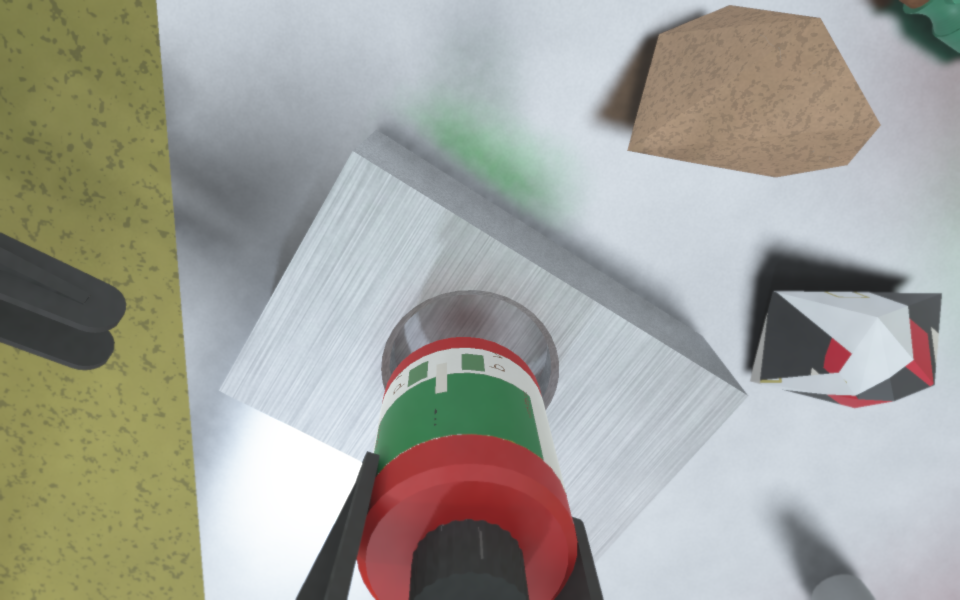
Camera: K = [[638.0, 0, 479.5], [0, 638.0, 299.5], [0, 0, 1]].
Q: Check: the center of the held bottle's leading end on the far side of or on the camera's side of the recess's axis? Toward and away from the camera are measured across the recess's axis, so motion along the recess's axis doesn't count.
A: far side

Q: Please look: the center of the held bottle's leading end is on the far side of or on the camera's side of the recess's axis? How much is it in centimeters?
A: far side, 0.47 cm

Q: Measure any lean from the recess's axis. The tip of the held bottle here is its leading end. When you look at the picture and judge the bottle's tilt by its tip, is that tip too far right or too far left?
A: The tip is too far left.
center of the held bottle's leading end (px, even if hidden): (462, 404)
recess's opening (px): (470, 372)
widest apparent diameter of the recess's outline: 163 px
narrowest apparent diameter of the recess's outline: 143 px
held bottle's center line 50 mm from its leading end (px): (467, 547)
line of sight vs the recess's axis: 28.7°
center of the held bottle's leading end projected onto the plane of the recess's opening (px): (463, 387)
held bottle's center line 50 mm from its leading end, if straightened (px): (457, 546)
